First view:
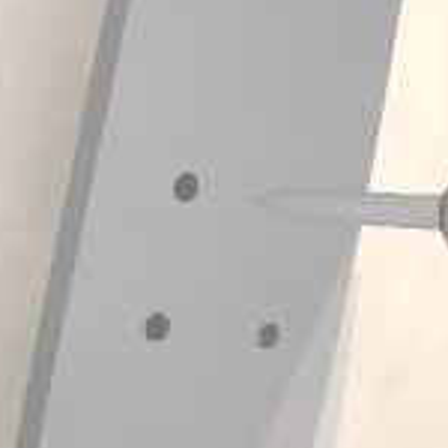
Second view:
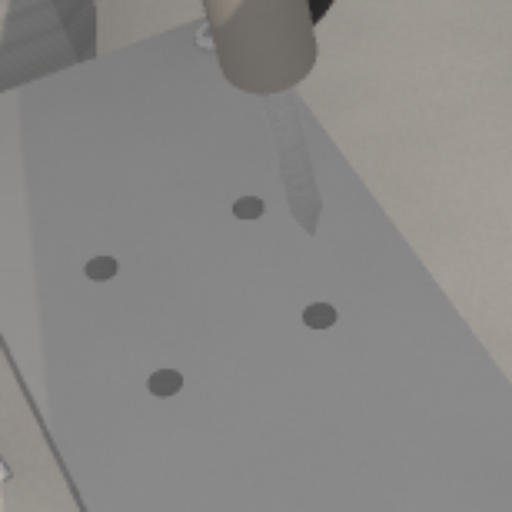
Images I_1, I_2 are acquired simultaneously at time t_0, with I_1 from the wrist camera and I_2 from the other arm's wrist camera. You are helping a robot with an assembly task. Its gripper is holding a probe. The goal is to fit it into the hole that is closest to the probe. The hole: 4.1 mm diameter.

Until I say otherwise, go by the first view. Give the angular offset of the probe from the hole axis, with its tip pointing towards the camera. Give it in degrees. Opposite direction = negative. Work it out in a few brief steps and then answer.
If it were straight, the probe would be seen about 37° from end-on
It's seen about 45° from end-on
Its tail end leans 45 - 37 = 8° farther from the camera, so its tip points closer to the camera
Answer: +8
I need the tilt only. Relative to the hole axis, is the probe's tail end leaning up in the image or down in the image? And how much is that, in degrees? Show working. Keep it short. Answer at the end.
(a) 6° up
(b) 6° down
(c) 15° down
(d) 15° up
Tip at (248, 201)
20 mm back along its center line: (373, 209)
If it were straight, that would be at (354, 225)
The difference has a component of 20.0 px up in the image
At about 9.04 px/mm, that's 20.0 / 9.04 = 2.2 mm
Its tail end leans asin(2.2 / 20) = 6° that way, so its tip points down in the image
Answer: a
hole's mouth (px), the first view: (186, 187)
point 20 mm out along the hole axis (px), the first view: (273, 208)
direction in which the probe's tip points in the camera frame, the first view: [-0.64, 0.10, 0.76]
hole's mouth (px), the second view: (319, 315)
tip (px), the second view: (312, 233)
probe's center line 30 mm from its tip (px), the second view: (272, 72)
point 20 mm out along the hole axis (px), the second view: (308, 201)
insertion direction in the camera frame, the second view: [0.07, 0.72, 0.69]
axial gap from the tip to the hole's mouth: 14.7 mm
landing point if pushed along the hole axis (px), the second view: (320, 316)
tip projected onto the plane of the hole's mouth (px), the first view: (186, 186)
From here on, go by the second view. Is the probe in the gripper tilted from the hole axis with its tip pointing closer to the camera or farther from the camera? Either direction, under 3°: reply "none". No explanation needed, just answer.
farther
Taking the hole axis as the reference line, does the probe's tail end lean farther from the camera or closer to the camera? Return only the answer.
closer
